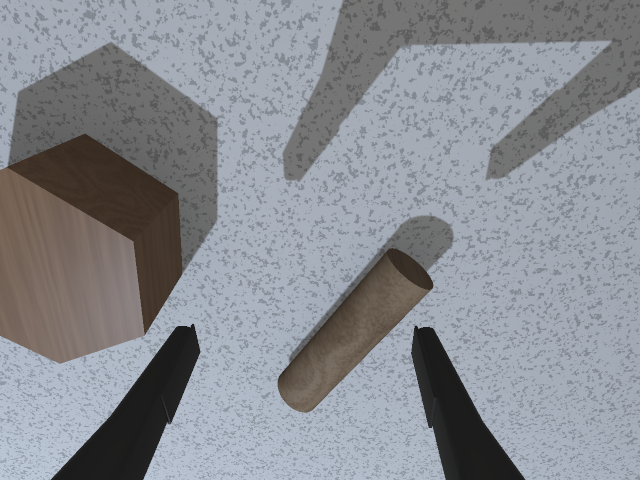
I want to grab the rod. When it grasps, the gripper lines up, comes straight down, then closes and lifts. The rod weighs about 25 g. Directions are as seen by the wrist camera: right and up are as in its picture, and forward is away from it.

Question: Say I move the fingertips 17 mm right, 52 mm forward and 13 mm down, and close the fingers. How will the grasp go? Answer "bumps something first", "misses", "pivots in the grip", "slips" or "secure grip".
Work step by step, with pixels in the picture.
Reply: Open fingertips: [269, 337] and [422, 338]
Their height above the table: 17 mm
Way in: clear.
The fingers overlap it by 8 mm from their tips.
They meet a corner or a slope.
That's too steep for friction to hold.
Answer: slips
